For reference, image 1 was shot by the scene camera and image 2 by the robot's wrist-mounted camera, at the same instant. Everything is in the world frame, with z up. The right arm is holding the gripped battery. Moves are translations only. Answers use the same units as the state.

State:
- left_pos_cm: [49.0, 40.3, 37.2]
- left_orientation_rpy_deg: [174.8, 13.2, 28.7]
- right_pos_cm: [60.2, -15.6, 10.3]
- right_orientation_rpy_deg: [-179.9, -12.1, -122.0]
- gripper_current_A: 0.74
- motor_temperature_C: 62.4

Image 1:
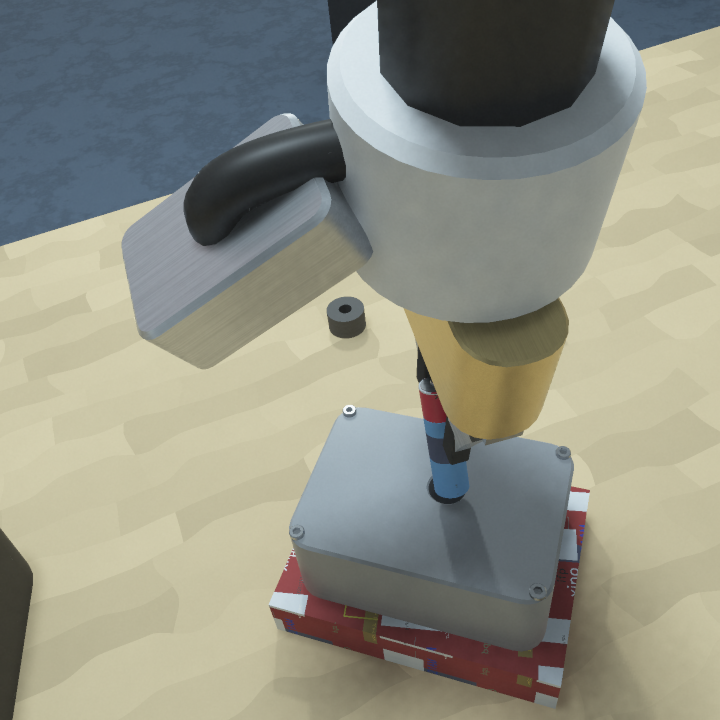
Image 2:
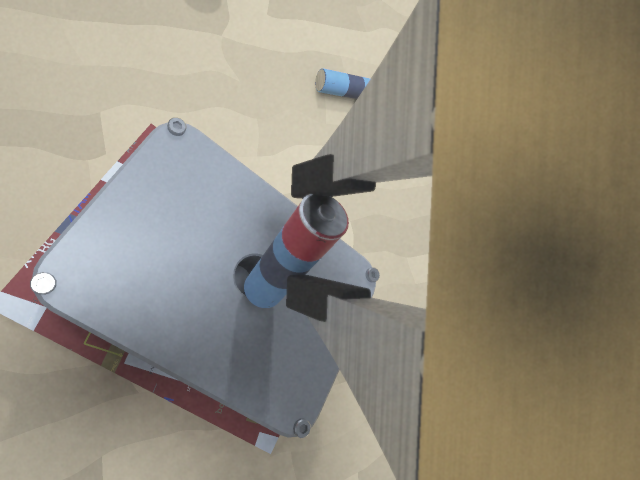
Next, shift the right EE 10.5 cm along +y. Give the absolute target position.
[60.2, -5.1, 10.3]
